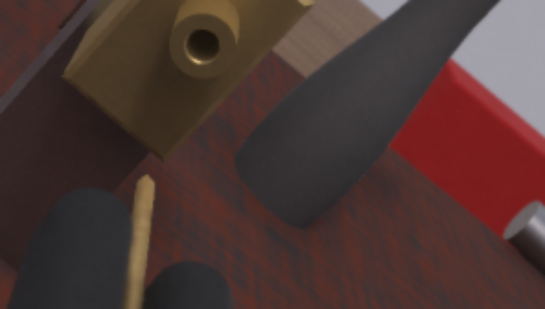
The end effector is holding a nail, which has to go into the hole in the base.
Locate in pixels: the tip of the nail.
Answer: (146, 175)
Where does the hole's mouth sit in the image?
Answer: (202, 46)
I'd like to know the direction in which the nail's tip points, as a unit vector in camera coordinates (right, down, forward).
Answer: [0.03, -0.17, 0.98]
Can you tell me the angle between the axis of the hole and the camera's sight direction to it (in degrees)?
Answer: 18
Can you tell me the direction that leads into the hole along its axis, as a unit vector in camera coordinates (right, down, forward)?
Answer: [0.09, -0.21, 0.97]
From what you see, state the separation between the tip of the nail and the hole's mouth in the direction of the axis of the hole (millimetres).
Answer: 35.1
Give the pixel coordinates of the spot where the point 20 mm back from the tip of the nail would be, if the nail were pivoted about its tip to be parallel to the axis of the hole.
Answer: (124, 258)
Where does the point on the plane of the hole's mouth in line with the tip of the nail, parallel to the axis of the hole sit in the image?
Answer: (174, 76)
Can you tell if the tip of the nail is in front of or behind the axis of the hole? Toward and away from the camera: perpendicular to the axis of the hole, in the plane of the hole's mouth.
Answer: Behind
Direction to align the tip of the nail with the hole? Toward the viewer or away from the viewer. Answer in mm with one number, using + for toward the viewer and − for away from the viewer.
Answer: 5.5
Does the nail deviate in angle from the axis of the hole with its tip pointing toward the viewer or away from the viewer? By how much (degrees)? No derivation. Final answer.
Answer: 3° away
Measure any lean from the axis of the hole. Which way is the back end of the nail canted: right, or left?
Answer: It's canted right.
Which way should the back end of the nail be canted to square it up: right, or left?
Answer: It should be canted left.
